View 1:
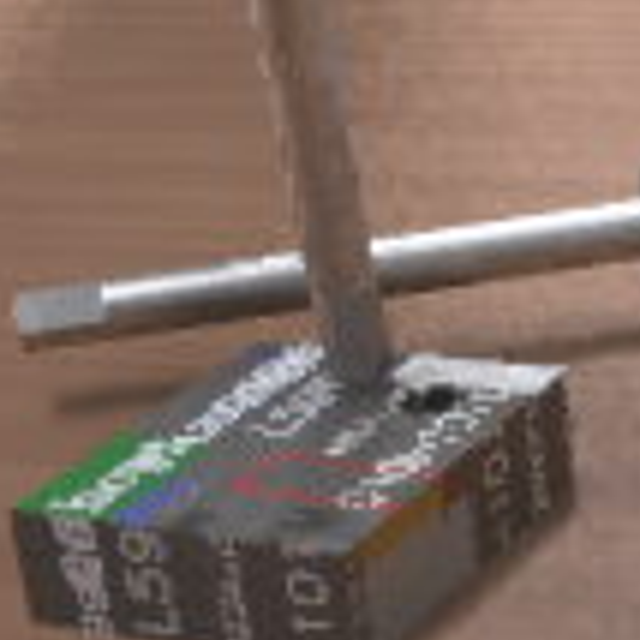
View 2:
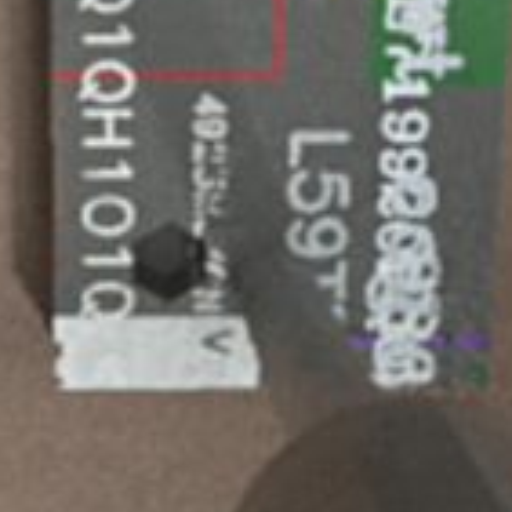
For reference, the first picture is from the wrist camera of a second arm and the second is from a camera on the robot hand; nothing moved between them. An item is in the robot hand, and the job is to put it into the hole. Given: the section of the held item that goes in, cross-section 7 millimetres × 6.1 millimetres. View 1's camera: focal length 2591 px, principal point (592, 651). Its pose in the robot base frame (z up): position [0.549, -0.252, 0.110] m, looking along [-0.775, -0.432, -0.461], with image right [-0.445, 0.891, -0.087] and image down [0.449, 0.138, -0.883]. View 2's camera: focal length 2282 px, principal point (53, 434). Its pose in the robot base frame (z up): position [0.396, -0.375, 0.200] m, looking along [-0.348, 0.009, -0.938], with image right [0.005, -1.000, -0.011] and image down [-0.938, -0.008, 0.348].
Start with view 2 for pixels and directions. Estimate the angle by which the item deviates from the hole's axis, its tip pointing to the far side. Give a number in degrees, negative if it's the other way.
5
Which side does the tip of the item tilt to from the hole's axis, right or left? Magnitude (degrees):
Left, 2°
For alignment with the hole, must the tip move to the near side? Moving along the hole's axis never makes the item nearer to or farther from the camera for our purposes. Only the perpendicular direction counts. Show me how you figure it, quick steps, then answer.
View 2: tip at (275, 289), hole at (169, 262)
View 1: tip at (362, 374), hole at (429, 401)
Let g be the gap along the axis, d the offset away from view 2's camera, and s the offset to the right in view 2
s ≈ 8.3 mm
In view 2 it looks 3.4 mm out along the axis: 0.28 g + 0.96 d - 0.07 s = 3.4
In view 1 it looks 3.6 mm out along the axis: 0.93 g + 0.35 d + 0.12 s = 3.6
Solving: g = 1.4 mm, d = 3.7 mm
=> Yes
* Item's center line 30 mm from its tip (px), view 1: (305, 98)
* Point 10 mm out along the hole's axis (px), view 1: (418, 308)
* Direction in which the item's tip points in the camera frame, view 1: [0.14, 0.84, 0.53]
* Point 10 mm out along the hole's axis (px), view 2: (173, 296)
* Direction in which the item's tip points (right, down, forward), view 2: [0.00, -0.26, 0.97]
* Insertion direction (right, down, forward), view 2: [0.01, -0.35, 0.94]
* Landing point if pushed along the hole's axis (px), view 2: (273, 284)
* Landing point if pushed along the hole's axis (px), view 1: (363, 386)
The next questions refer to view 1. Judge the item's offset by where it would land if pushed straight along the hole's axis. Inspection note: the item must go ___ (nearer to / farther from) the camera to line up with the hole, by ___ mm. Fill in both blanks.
Nearer to, 6.5 mm
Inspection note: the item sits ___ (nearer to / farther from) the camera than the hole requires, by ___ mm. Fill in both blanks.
Farther from, 6.5 mm
